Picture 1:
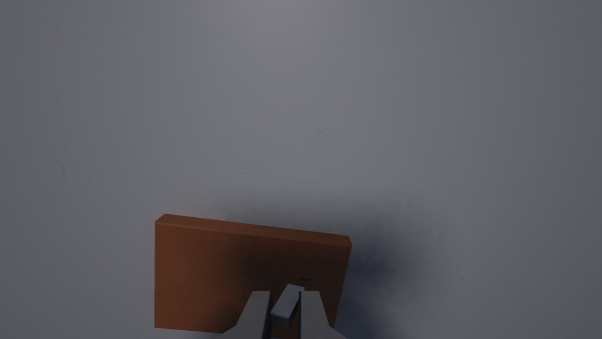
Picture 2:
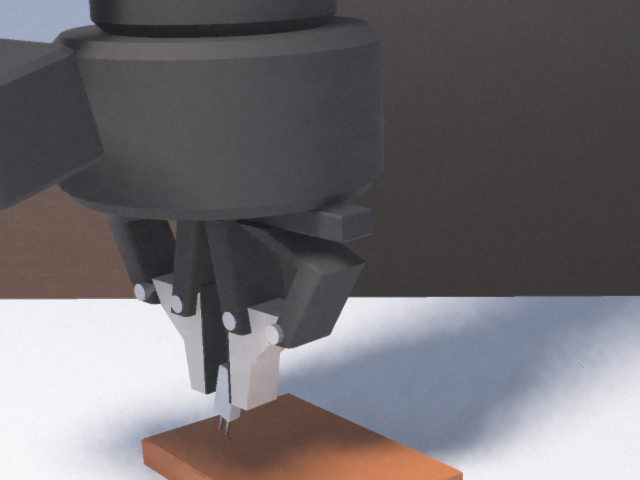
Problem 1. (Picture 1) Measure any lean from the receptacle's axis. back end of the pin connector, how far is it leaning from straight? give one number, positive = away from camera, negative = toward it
-4.7°
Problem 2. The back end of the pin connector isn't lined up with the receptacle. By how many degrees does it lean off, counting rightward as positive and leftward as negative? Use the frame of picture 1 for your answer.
-20.9°
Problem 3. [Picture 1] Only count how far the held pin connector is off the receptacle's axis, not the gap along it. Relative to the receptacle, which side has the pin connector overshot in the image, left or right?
Left
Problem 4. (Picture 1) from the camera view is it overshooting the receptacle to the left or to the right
to the left
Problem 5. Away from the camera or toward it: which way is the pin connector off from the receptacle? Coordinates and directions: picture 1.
toward
